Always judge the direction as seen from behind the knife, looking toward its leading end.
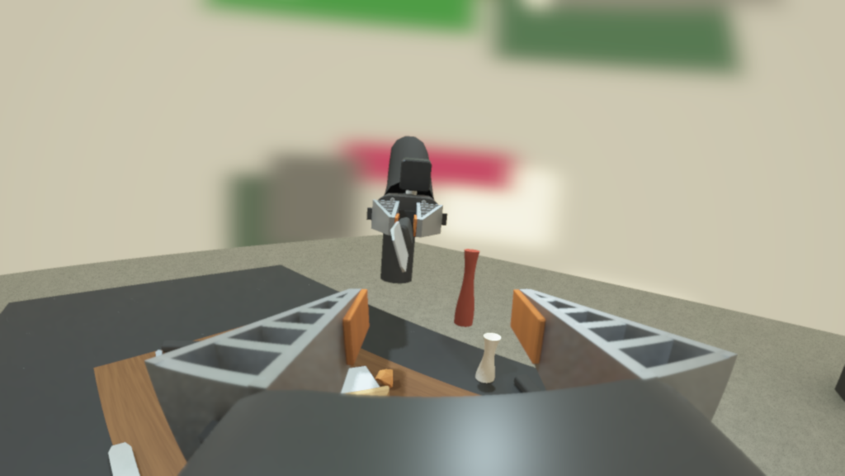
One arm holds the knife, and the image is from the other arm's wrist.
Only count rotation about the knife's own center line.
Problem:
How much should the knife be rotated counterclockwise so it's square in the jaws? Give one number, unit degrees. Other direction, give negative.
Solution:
20

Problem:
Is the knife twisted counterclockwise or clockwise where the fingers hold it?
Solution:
Clockwise
